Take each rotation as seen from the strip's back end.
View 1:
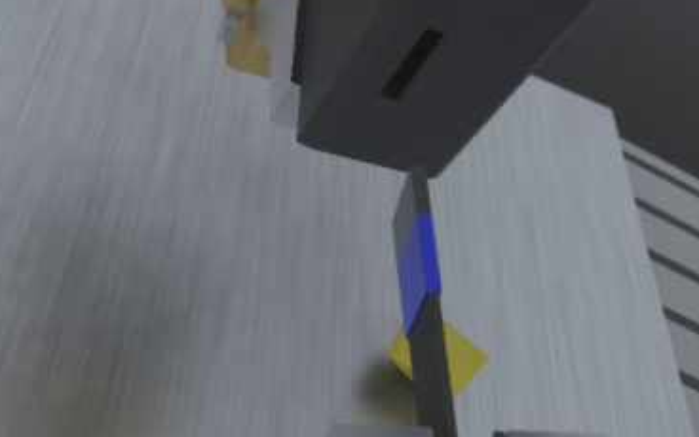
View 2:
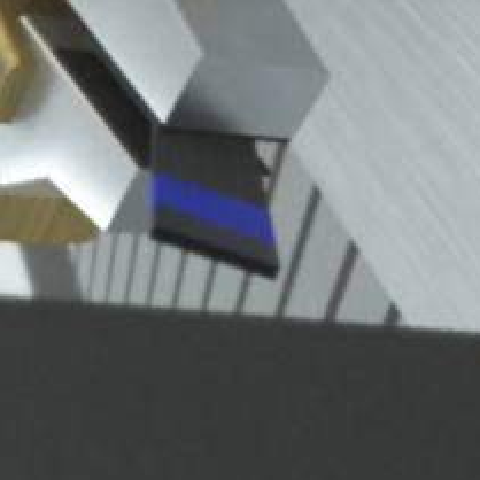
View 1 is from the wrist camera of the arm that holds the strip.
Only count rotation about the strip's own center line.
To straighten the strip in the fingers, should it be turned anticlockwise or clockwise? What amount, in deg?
anticlockwise, 6 degrees
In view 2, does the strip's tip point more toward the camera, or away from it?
toward
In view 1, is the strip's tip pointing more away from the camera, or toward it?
away
